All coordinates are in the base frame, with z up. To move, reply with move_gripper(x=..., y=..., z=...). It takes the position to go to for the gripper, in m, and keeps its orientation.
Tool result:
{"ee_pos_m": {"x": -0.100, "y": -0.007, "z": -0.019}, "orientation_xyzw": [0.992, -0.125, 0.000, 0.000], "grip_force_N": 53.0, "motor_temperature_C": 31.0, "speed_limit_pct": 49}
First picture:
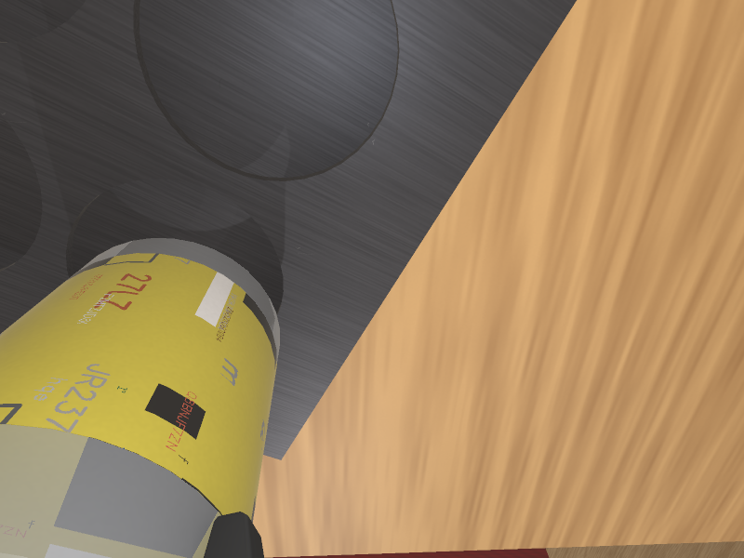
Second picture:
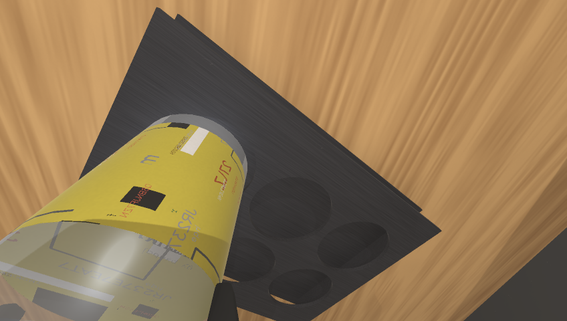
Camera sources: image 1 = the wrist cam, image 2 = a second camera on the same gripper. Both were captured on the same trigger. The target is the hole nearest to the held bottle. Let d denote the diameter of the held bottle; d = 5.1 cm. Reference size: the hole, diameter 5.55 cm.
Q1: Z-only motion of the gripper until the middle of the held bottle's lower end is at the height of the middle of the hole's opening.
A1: move_gripper(x=-0.100, y=-0.007, z=-0.031)
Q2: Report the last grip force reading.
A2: 53.0 N
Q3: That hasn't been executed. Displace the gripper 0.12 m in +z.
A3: move_gripper(x=-0.100, y=-0.007, z=0.101)
